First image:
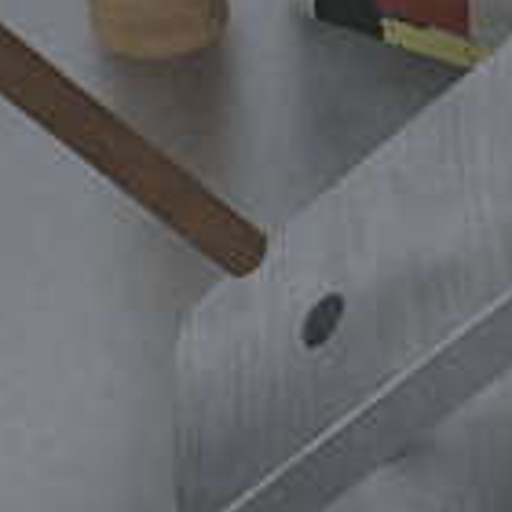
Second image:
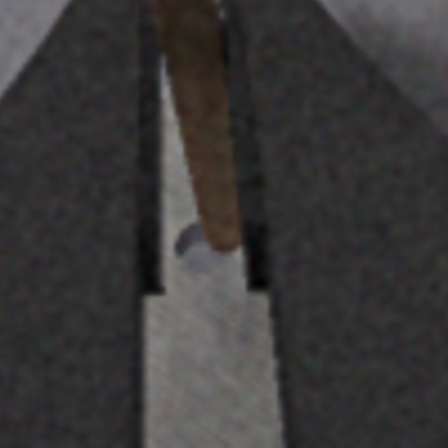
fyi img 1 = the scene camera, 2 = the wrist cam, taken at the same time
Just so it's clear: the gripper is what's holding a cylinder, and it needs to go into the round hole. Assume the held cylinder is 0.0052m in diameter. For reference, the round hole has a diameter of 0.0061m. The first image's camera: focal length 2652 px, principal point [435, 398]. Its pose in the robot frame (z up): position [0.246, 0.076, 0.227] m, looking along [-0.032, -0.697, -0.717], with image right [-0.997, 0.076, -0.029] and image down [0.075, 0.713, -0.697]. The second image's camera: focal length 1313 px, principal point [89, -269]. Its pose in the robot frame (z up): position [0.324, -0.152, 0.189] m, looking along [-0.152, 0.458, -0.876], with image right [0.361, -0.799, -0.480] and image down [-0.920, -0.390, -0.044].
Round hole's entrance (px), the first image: [322, 319]
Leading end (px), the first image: [251, 258]
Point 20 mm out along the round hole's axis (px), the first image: [170, 221]
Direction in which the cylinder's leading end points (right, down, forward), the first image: [0.64, 0.51, 0.57]
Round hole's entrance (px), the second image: [200, 247]
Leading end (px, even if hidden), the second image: [225, 230]
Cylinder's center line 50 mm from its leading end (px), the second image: [193, 50]
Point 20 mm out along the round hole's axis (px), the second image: [194, 178]
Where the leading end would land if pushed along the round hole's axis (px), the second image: [226, 259]
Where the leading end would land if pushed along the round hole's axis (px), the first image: [317, 300]

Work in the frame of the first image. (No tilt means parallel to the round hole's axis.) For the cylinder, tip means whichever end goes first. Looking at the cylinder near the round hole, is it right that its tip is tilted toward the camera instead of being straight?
No

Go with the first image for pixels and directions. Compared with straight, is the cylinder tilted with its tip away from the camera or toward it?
It's tilted with its tip away from the camera.

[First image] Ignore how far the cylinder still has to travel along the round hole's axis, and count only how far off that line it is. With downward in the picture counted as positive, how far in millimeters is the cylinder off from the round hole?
-1.3 mm

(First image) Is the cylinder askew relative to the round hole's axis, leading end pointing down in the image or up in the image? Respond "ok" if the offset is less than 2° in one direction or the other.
Down

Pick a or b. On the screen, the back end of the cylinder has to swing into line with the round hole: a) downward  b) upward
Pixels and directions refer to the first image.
a

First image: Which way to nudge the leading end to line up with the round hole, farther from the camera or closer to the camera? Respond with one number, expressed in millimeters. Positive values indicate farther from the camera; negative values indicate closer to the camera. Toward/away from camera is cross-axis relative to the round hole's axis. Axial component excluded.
-3.1

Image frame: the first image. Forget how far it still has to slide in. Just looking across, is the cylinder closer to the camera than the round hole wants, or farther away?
farther away

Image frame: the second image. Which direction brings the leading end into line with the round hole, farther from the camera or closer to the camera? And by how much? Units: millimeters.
Farther, 1.5 mm

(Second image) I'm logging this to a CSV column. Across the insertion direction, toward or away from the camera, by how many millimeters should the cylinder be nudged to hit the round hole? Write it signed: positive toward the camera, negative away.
-1.5
